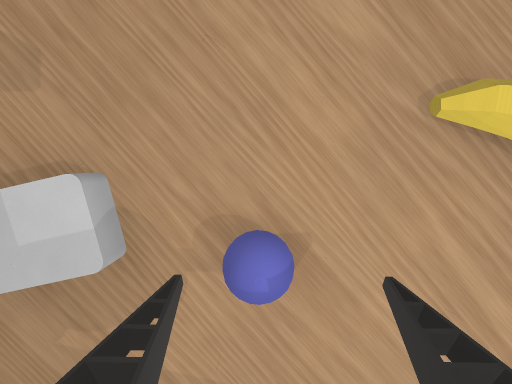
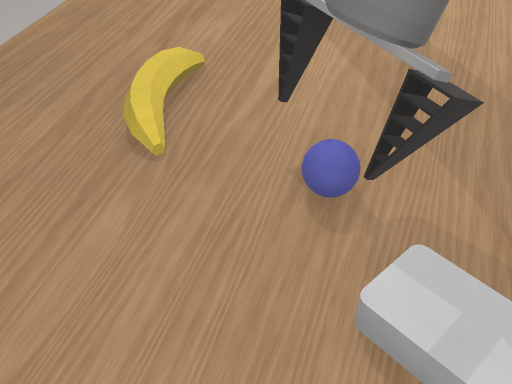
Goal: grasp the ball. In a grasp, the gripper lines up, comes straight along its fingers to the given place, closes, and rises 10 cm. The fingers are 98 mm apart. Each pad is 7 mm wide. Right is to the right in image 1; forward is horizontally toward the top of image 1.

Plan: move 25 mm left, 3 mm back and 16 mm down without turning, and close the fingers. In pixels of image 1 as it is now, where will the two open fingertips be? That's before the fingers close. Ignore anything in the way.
(145, 272) and (324, 273)

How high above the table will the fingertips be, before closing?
25 mm

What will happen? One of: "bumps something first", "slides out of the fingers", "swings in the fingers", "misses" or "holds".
holds

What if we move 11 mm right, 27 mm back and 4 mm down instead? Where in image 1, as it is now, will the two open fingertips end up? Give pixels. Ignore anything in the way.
(206, 326) and (399, 329)

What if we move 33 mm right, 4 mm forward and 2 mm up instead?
(249, 272) and (457, 274)

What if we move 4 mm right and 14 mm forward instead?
(189, 251) and (392, 253)

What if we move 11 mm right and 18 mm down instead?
(211, 265) and (388, 267)

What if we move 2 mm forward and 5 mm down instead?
(185, 270) and (379, 272)
